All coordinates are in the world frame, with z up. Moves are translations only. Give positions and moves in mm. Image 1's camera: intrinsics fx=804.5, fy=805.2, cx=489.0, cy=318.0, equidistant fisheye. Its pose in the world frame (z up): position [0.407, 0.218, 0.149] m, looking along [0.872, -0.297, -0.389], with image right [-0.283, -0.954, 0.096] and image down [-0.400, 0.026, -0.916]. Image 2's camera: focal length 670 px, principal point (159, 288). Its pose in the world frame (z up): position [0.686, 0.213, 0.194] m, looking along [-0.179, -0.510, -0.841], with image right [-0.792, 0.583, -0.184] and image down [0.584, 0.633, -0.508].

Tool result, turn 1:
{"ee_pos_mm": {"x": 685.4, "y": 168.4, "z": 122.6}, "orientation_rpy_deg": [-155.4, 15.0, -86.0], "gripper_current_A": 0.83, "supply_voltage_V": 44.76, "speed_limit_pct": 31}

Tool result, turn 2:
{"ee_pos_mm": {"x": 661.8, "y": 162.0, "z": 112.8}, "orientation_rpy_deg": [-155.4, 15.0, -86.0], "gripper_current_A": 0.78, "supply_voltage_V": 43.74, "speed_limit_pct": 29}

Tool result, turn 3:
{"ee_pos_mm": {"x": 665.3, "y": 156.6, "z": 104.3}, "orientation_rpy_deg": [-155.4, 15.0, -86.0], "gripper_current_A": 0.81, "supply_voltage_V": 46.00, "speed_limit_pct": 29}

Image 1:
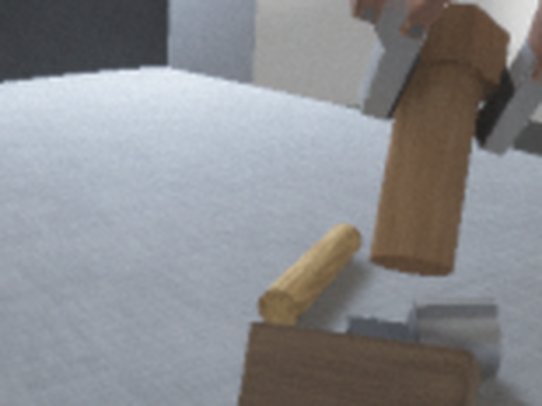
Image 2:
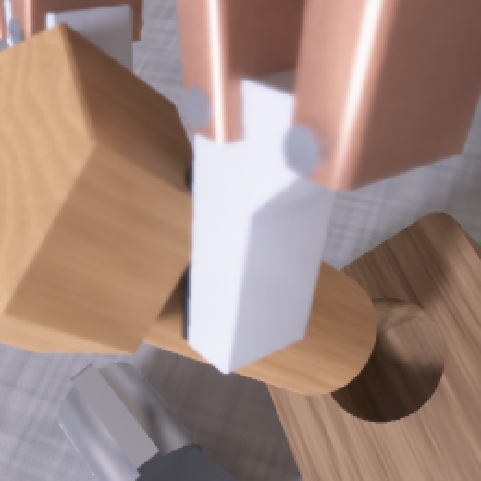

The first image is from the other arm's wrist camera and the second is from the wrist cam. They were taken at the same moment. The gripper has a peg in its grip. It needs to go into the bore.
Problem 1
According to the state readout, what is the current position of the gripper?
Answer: {"x": 665.3, "y": 156.6, "z": 104.3}
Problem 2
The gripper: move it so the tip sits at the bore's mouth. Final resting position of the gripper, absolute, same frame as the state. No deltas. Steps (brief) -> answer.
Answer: Now at {"x": 665.3, "y": 156.6, "z": 104.3}
Move by {"x": -14.1, "y": 7.1, "z": -22.1}
x: 665.3 - 14.1 = 651.2
y: 156.6 + 7.1 = 163.7
z: 104.3 - 22.1 = 82.2
Final answer: {"x": 651.2, "y": 163.7, "z": 82.2}
